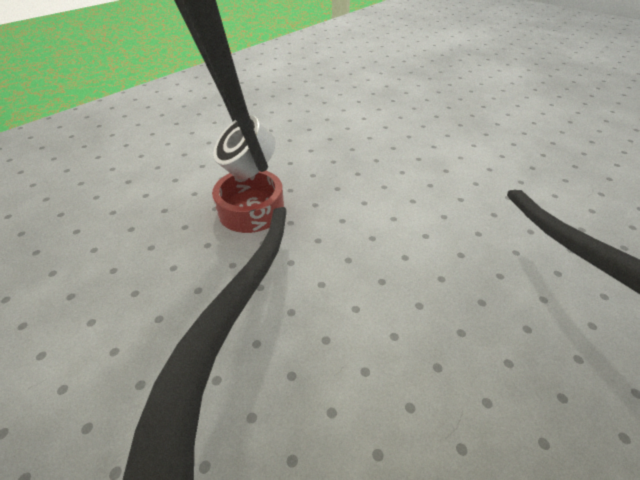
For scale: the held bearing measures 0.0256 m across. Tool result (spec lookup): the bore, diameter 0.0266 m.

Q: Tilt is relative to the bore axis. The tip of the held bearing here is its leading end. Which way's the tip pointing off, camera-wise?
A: Away from the camera.

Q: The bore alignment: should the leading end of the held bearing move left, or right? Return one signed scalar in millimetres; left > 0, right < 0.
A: 4.9

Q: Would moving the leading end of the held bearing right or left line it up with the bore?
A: Left

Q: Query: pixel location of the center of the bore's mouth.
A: [247, 188]

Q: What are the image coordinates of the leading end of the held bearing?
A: [252, 155]

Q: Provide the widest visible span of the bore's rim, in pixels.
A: 56 px

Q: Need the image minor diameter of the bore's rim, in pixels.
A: 34 px

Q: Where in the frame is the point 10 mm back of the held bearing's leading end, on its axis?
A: [237, 141]

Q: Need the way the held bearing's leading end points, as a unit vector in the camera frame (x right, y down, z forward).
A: [0.52, 0.42, 0.74]

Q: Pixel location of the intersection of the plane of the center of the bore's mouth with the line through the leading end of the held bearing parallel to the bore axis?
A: [257, 184]

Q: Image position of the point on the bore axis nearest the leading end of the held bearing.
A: [242, 158]
